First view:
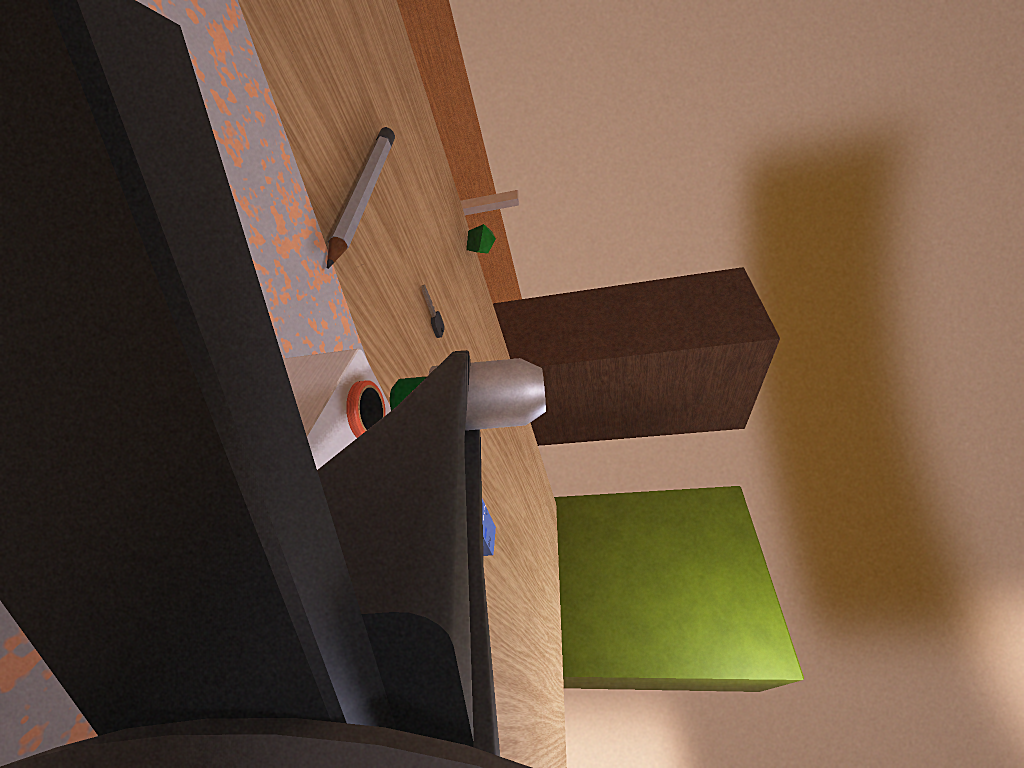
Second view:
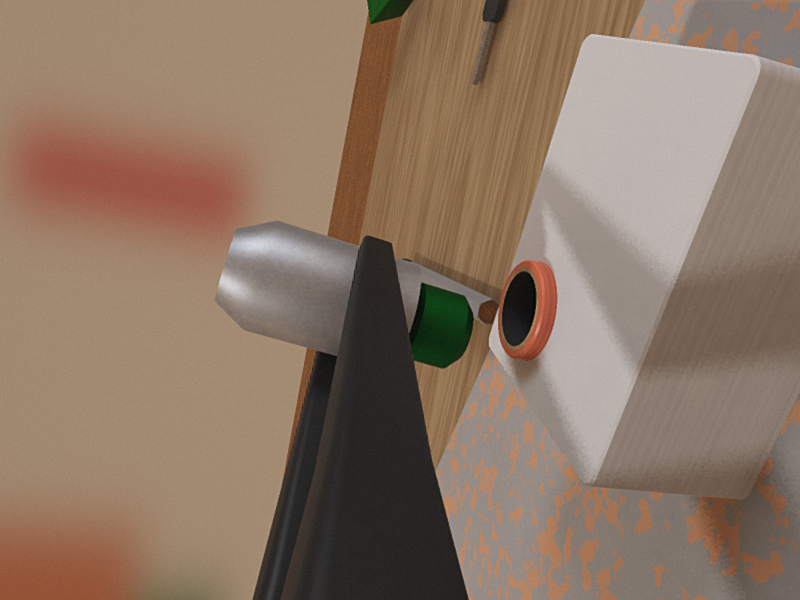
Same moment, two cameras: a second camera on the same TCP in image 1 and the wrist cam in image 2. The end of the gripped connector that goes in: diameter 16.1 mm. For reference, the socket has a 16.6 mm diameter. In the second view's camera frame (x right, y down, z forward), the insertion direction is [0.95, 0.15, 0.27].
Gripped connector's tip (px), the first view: (395, 402)
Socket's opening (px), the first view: (371, 410)
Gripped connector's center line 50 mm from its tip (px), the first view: (541, 390)
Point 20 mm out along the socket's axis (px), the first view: (423, 404)
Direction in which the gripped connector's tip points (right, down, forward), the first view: [-1.00, 0.09, 0.03]
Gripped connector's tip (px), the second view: (462, 334)
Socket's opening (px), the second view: (518, 308)
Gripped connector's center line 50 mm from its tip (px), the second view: (228, 265)
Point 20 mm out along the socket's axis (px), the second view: (432, 295)
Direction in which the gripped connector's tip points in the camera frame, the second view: [0.93, 0.28, 0.22]
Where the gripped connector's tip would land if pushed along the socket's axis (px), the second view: (517, 342)
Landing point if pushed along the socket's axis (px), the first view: (360, 406)
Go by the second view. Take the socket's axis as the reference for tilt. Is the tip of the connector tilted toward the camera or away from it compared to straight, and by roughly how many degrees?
Toward the camera, 3°
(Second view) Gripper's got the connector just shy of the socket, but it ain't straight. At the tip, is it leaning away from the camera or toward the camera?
Toward
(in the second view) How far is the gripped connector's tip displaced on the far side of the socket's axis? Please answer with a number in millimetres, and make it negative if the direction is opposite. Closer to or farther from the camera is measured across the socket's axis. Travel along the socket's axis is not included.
-2
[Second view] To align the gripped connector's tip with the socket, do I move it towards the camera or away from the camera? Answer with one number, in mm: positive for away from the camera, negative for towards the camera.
2
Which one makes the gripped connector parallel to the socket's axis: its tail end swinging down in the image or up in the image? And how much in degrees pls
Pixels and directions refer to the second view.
Down, 8°
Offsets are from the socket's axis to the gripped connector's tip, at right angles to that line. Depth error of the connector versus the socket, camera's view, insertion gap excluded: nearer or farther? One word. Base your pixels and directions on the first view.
nearer
